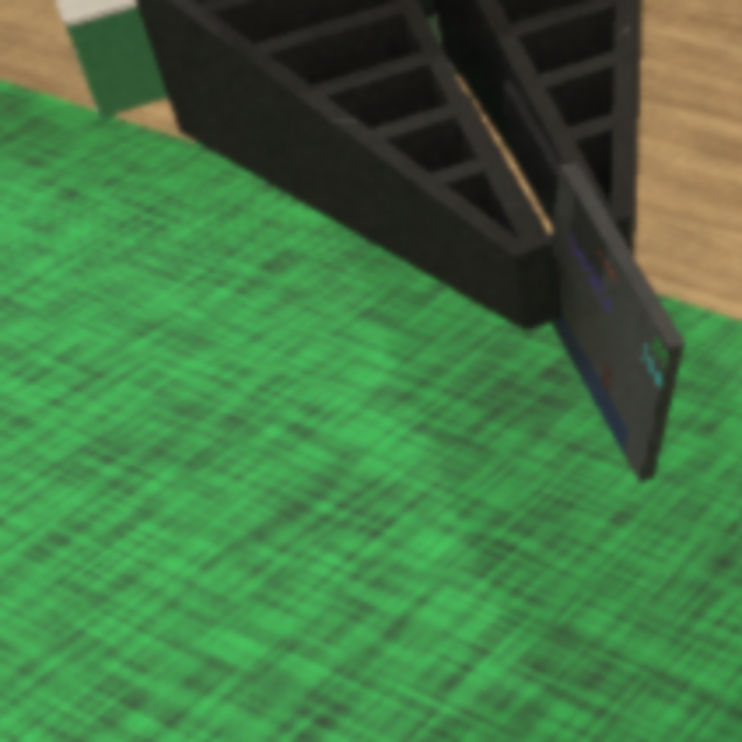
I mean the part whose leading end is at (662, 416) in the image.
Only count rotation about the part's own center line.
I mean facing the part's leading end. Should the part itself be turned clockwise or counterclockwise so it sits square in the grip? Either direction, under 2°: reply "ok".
counterclockwise
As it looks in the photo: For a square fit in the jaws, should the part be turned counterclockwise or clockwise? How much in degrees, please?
12° counterclockwise
